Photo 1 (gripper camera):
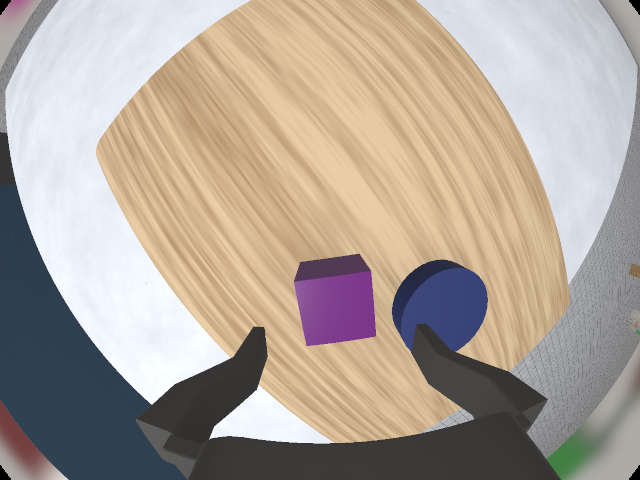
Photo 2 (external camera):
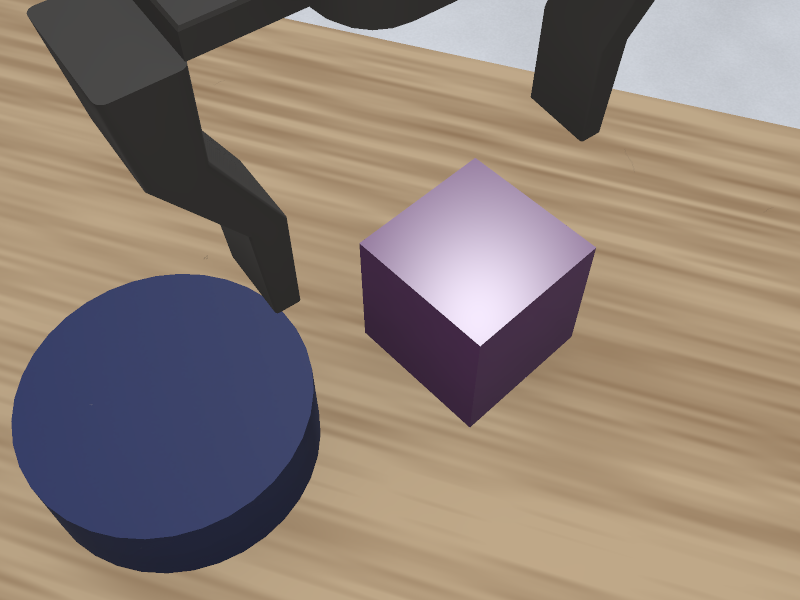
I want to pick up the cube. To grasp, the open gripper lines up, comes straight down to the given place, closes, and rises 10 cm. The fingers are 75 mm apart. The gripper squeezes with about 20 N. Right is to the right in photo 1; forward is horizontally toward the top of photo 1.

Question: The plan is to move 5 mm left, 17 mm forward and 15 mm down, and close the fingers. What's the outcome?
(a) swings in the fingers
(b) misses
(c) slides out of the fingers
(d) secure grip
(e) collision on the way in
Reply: d

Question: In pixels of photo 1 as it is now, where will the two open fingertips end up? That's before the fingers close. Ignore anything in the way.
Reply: [260, 300] and [400, 299]

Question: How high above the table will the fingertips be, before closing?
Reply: 26 mm

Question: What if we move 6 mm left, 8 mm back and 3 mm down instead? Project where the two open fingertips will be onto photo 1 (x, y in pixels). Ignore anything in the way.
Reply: [256, 351] and [398, 350]

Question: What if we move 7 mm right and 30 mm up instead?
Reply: [268, 384] and [450, 373]

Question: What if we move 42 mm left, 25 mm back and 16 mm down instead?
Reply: [211, 354] and [330, 363]

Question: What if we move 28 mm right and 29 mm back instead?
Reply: [322, 385] and [447, 372]
